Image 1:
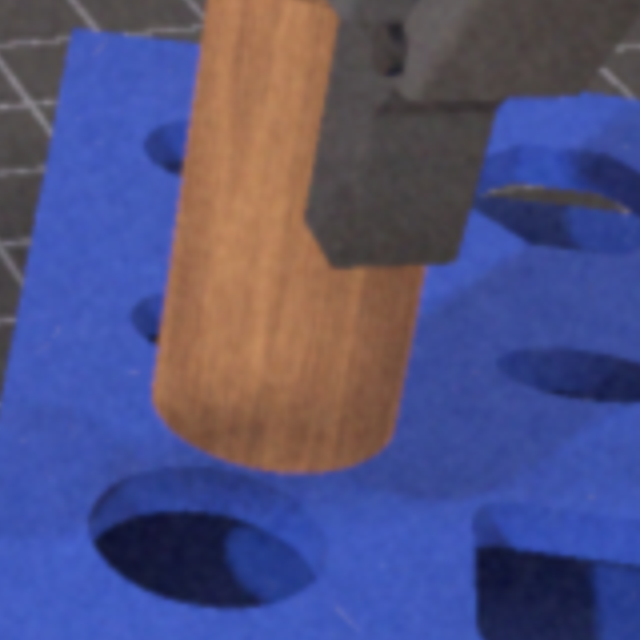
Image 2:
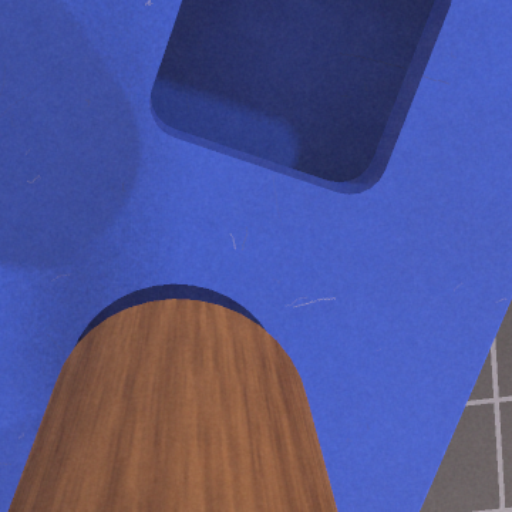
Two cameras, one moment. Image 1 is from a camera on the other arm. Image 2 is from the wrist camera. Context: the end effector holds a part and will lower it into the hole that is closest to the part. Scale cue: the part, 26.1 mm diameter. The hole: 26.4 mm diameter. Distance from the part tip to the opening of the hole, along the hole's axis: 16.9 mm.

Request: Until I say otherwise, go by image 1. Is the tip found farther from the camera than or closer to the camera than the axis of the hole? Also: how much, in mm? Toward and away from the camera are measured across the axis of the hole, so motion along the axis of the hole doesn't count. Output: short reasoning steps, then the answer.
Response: Image 1: tip at (273, 406), hole at (207, 535)
Image 2: tip at (179, 422), hole at (174, 387)
Let g be the gap along the axis, d the offset away from image 1's camera, and s the offset to the right in image 1
s ≈ 4.6 mm
In image 1 it looks 14.6 mm out along the axis: 0.82 g + 0.58 d = 14.6
In image 2 it looks 0.4 mm across the axis (right is positive): -0.92 d + 0.38 s = 0.4
Solving: g = 16.8 mm, d = 1.5 mm
=> 1.5 mm farther
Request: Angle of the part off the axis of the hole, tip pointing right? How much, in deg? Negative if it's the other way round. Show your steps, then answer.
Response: Tip at (273, 406)
20 mm back along its center line: (301, 239)
If it were straight, that would be at (301, 243)
The difference has a component of 0.8 px left
At about 9.81 px/mm, that's 0.8 / 9.81 = 0.1 mm
Its tail end leans asin(0.1 / 20) = 0° that way
=> 0
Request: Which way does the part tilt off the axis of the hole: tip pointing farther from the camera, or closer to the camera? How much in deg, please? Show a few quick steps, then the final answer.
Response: Tip at (273, 406)
20 mm back along its center line: (301, 239)
If it were straight, that would be at (301, 243)
The difference has a component of 3.4 px farther from the camera
At about 4.87 px/mm, that's 3.4 / 4.87 = 0.7 mm
Its tail end leans asin(0.7 / 20) = 2° that way, so its tip points closer to the camera
=> 2° closer
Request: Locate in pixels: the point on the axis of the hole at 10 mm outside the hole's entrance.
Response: (220, 460)
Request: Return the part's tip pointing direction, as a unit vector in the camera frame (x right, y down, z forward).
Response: [-0.07, 0.82, 0.56]
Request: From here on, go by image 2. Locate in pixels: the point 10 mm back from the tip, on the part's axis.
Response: (176, 480)
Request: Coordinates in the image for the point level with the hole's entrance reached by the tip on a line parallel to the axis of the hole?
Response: (177, 349)
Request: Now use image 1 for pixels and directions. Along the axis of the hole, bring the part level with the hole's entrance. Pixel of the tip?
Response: (251, 534)
